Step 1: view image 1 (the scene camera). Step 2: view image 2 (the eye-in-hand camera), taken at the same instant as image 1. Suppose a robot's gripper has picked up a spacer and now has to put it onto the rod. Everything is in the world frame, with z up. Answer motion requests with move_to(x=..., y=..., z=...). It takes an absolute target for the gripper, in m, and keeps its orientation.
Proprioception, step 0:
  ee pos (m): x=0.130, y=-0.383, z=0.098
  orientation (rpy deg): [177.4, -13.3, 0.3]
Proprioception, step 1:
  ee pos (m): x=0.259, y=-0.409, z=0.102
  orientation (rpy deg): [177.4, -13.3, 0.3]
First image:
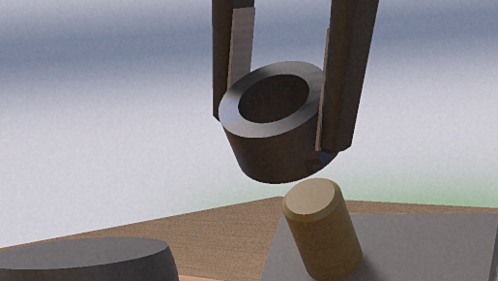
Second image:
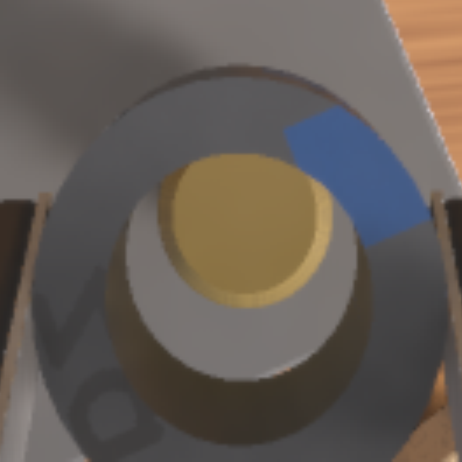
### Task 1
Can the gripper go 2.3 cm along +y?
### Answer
move_to(x=0.259, y=-0.386, z=0.102)

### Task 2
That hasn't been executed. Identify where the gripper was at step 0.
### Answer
x=0.130, y=-0.383, z=0.098
